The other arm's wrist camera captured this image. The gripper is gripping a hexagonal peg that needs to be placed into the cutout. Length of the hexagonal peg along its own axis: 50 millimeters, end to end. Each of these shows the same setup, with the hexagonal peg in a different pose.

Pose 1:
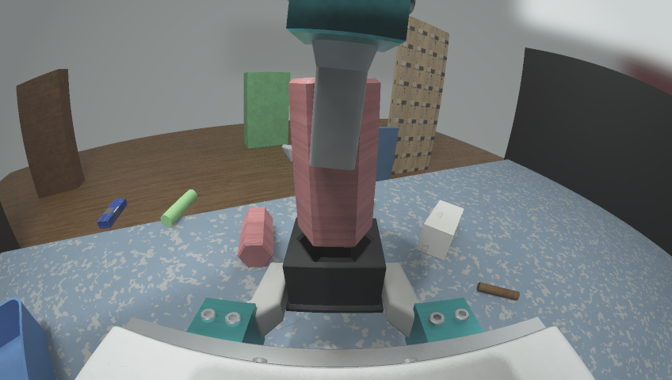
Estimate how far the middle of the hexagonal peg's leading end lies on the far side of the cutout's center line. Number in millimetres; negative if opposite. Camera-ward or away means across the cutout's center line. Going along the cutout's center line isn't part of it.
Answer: 0.0

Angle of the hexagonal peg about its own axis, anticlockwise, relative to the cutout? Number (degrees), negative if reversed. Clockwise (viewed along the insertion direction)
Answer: 0

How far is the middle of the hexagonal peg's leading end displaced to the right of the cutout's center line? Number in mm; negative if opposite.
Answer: -0.1
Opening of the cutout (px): (335, 239)
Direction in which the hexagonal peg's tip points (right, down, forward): [0.00, 0.89, 0.46]
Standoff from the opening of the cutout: 4.4 mm

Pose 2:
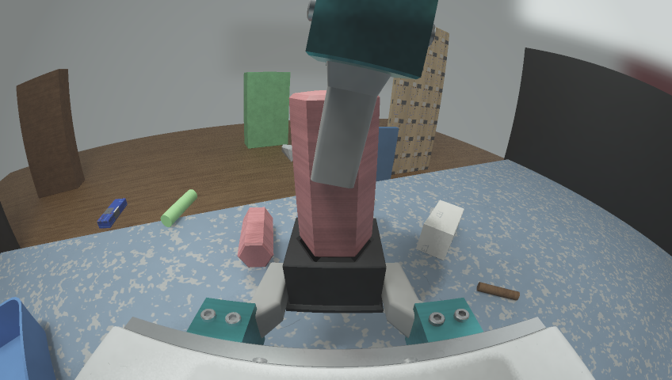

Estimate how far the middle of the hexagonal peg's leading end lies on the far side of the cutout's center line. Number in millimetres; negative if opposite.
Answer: 0.0

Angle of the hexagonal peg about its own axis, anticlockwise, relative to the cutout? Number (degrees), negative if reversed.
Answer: 0

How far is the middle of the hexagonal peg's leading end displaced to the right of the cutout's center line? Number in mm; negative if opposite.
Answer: 0.2
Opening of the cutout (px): (335, 239)
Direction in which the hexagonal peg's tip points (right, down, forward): [0.01, 0.89, 0.46]
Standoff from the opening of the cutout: 0.2 mm

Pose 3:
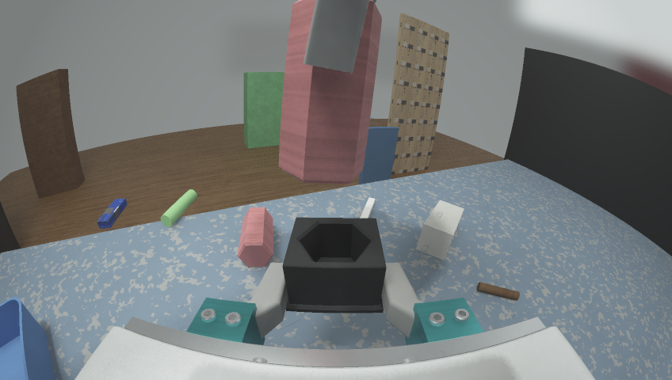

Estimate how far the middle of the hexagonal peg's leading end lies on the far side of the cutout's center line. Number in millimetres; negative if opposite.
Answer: -1.8

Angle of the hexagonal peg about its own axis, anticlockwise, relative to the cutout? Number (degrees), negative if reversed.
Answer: 12

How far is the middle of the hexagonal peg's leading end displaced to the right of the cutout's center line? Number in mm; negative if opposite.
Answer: -4.1
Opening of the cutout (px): (335, 239)
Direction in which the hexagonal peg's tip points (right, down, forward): [-0.11, 0.92, 0.38]
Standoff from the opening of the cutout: 26.8 mm

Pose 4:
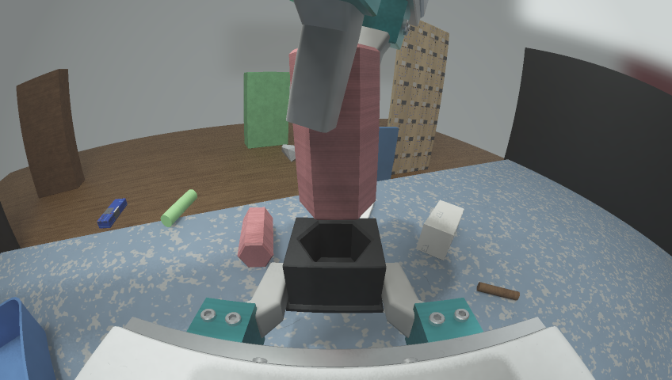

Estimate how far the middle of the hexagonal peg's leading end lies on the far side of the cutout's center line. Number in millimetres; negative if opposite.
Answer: 2.0

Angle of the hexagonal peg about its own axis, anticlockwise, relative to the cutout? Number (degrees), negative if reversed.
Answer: -1

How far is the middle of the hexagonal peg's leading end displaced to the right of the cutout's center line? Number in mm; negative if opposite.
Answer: 0.8
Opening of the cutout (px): (335, 239)
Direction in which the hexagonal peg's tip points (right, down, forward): [0.02, 0.89, 0.46]
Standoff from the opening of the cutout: 13.4 mm

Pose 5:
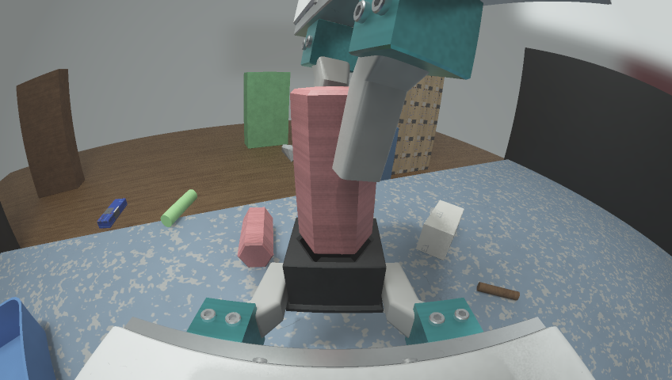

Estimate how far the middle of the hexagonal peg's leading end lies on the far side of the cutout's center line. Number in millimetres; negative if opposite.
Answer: -0.1

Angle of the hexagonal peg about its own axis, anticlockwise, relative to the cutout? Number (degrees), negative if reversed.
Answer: 0

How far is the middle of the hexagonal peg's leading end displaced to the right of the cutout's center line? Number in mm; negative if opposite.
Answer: 0.1
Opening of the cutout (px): (335, 239)
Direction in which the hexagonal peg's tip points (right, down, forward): [0.00, 0.89, 0.46]
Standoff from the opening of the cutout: 1.5 mm

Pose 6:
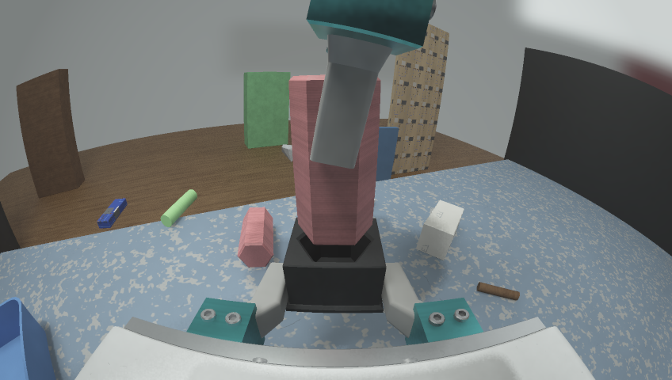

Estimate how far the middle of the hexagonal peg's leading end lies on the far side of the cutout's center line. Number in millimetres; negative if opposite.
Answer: 0.0

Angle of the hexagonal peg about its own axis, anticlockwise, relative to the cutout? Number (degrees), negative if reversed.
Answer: 0

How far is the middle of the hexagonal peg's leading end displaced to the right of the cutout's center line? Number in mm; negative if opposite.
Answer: 0.0
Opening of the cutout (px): (335, 239)
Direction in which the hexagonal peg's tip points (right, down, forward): [0.00, 0.89, 0.46]
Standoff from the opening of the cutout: 5.2 mm
